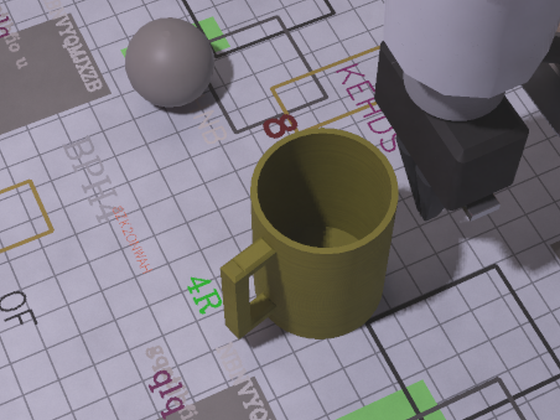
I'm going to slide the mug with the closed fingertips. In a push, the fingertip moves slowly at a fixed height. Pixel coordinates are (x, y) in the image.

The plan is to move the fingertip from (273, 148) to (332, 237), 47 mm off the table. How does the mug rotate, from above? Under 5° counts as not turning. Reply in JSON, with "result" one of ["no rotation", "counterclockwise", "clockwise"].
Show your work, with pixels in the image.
In the image, it goes mostly down.
The center of mass is at (312, 249).
The push's line passes right of the center of mass.
Pushing down, right of the center of mass, turns it clockwise.
Answer: {"result": "clockwise"}
